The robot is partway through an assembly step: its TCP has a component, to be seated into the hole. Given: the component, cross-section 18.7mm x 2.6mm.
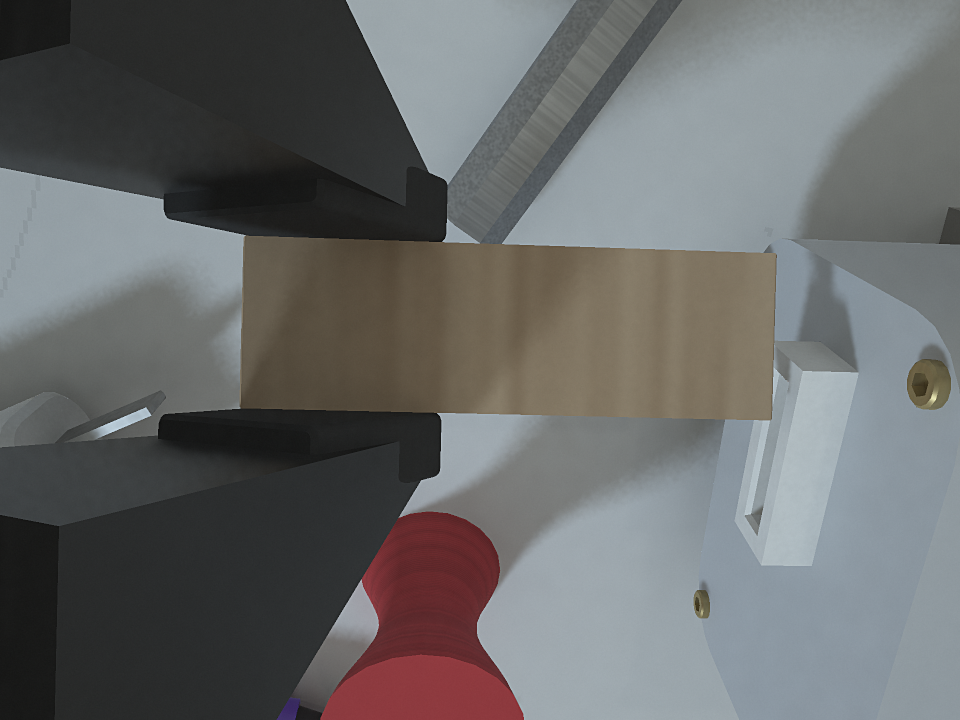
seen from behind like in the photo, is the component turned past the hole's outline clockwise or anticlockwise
anticlockwise
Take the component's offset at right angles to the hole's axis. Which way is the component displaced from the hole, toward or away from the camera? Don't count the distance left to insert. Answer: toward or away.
toward
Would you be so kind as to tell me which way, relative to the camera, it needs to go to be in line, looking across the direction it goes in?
Away from the camera
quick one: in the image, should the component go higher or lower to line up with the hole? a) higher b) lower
b
